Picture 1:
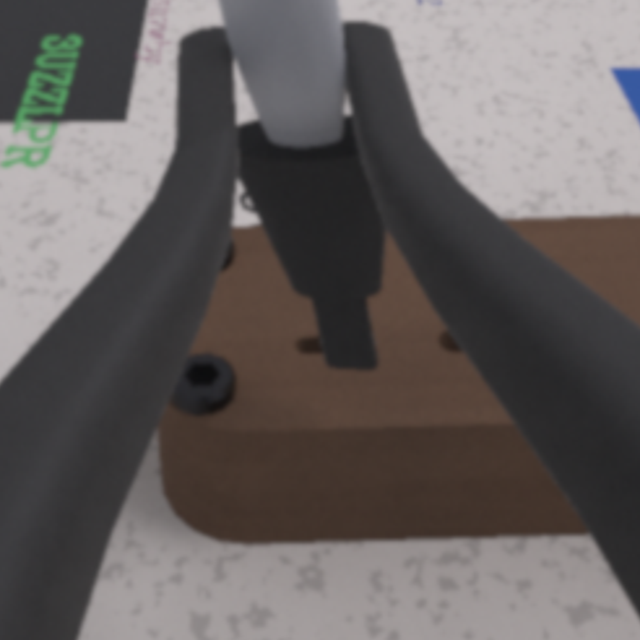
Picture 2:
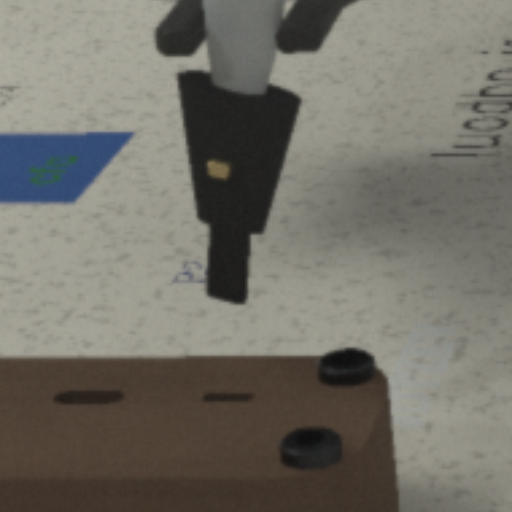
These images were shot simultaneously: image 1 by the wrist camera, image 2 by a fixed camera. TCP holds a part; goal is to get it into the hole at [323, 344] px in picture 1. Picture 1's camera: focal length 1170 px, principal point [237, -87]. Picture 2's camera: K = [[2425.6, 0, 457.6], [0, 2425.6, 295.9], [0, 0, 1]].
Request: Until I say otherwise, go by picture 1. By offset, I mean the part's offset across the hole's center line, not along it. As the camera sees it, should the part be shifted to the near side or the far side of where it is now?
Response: the far side
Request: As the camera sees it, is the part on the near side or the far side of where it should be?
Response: the near side
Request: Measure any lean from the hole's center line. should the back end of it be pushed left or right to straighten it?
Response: right
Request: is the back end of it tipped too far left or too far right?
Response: left
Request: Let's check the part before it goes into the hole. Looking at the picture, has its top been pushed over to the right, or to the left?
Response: Left
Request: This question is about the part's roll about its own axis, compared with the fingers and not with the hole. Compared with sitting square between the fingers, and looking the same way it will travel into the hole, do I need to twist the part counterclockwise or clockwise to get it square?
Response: counterclockwise
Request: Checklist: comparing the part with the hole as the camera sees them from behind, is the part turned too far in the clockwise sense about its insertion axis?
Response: Yes
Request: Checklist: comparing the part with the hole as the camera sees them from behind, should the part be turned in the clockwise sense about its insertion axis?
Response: No
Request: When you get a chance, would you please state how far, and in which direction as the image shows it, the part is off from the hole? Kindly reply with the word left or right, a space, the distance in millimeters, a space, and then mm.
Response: right 2.9 mm
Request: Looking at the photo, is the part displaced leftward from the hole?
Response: No
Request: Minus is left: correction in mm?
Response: -2.9 mm
